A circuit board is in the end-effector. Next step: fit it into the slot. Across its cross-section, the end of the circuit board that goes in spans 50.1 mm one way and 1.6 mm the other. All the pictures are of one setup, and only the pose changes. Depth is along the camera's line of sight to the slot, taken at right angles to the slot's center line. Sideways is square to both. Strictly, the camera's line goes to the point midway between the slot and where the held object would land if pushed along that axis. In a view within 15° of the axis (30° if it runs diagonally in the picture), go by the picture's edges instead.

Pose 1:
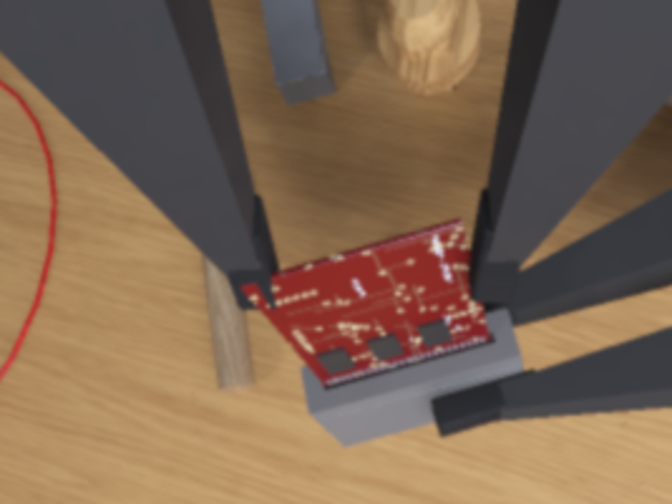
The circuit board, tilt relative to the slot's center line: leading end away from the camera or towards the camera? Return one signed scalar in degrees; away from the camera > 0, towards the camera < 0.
0

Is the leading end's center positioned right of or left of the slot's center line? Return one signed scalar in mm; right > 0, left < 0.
-0.4

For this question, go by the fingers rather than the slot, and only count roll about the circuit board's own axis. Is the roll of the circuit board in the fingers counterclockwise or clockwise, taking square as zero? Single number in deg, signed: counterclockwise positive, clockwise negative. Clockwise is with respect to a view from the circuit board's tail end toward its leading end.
10

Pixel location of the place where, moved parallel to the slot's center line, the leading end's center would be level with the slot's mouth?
(406, 361)

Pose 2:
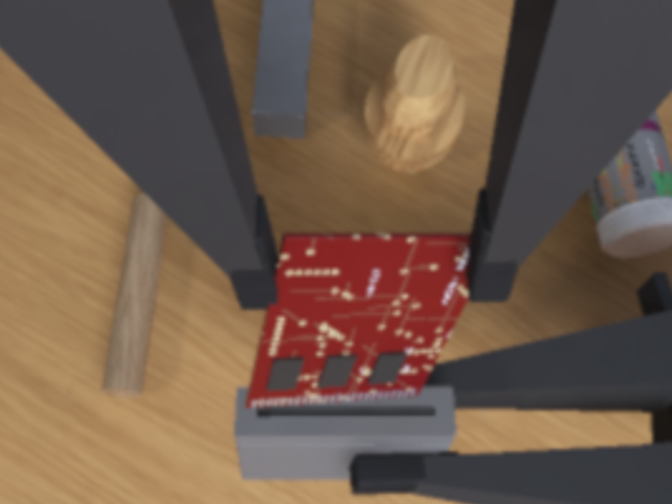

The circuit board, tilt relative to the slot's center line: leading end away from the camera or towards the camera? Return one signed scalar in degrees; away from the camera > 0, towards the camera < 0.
-9

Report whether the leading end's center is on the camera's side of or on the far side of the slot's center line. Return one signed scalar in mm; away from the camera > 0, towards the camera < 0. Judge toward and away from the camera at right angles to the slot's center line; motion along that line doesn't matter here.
-0.4

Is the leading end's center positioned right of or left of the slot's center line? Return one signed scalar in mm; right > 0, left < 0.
-3.9

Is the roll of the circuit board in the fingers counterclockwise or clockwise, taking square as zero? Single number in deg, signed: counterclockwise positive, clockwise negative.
11

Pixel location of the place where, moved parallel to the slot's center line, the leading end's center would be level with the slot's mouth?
(333, 410)

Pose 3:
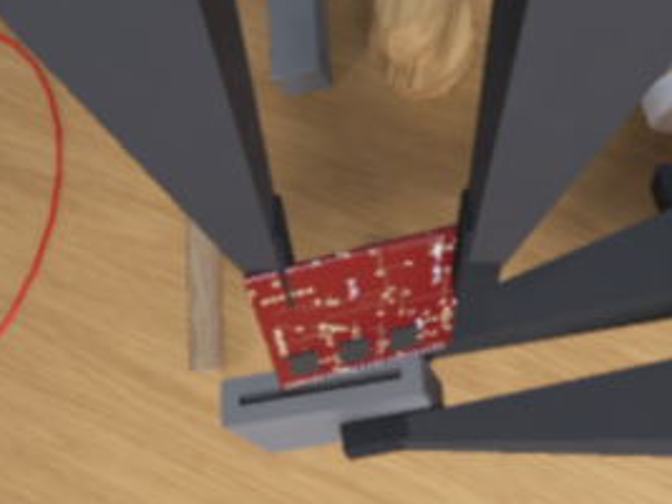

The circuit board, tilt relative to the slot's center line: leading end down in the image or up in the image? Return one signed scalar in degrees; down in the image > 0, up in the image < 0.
3

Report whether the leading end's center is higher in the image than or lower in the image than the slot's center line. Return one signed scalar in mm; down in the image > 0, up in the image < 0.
-2.9

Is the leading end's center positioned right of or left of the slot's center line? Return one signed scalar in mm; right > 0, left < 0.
16.8

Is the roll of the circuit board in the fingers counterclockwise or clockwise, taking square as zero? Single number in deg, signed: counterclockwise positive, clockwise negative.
14

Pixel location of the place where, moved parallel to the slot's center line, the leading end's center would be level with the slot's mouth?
(372, 373)

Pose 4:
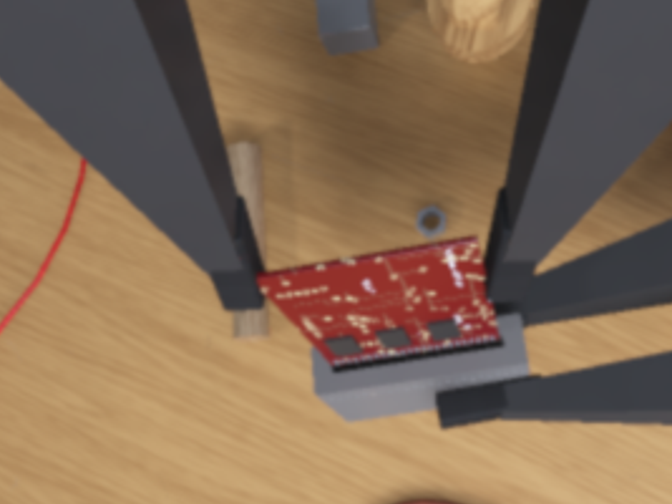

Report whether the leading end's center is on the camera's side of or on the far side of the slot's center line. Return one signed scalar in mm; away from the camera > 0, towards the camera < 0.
0.8

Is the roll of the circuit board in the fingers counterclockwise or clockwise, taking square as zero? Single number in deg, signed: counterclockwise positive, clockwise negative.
4

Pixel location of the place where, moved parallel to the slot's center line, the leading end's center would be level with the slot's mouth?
(415, 352)

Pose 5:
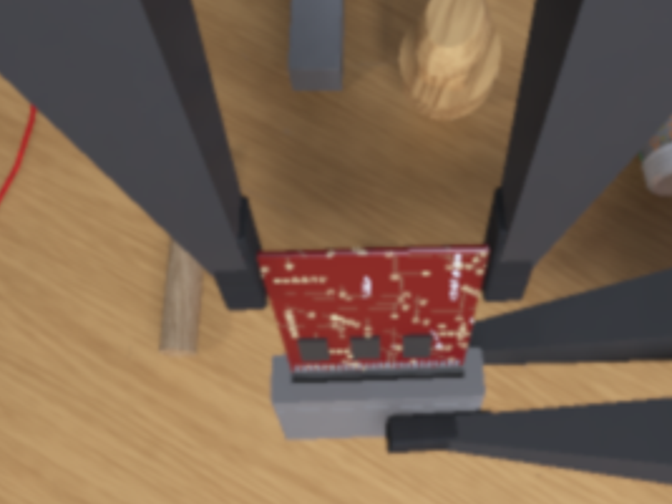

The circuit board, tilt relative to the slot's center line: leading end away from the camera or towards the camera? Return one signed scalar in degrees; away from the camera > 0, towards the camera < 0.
0

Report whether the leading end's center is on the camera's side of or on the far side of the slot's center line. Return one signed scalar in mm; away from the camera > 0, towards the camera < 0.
0.0

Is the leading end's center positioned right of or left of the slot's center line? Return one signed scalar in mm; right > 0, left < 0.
0.0

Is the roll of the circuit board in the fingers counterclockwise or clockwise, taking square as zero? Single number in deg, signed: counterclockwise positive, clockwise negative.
0

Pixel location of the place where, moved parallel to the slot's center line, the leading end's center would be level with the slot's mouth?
(377, 375)

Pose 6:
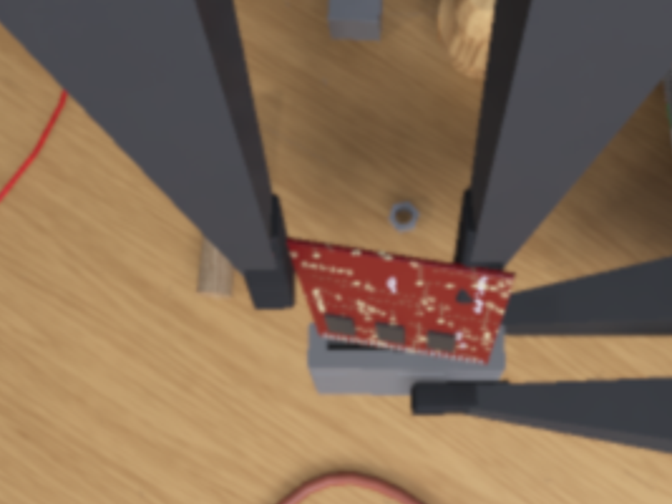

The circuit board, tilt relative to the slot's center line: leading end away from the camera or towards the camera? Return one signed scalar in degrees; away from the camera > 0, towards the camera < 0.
-1

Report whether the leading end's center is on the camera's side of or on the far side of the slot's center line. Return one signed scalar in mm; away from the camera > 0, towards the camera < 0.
-7.4

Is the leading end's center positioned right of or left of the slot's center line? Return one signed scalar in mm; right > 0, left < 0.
-1.0

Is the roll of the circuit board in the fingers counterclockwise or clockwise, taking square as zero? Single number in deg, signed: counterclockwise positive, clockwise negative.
-13

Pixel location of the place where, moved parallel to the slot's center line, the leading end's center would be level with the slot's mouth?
(401, 368)

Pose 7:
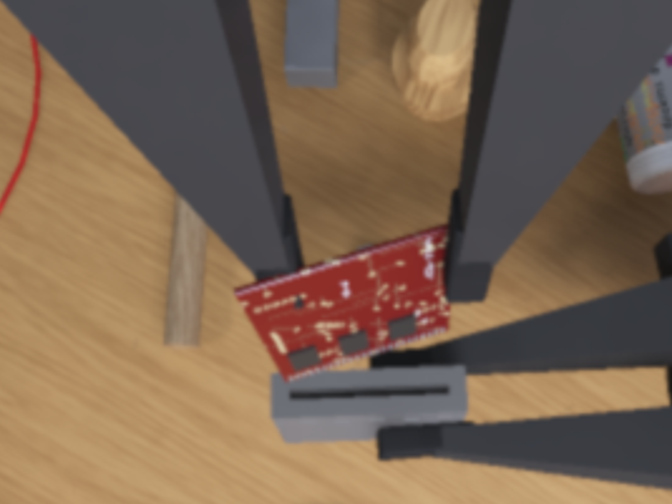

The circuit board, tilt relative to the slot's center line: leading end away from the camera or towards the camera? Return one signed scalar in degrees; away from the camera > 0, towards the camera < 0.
0

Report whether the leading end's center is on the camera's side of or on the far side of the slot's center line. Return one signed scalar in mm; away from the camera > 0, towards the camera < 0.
3.6

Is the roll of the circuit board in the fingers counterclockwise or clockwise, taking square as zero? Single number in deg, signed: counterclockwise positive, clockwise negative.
16

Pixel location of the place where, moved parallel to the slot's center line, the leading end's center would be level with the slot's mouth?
(369, 381)

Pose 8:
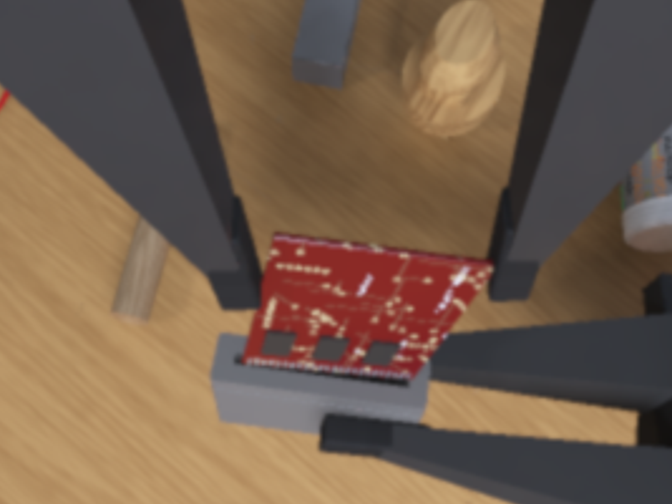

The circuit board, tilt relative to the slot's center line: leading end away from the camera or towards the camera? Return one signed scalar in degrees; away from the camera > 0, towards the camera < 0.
-2

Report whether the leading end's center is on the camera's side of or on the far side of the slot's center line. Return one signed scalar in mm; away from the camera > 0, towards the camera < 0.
-1.5

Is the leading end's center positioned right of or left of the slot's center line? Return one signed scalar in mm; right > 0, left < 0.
2.1

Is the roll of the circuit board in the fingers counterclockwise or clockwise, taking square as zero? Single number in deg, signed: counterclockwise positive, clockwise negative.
-2

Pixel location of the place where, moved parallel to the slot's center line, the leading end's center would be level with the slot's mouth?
(328, 375)
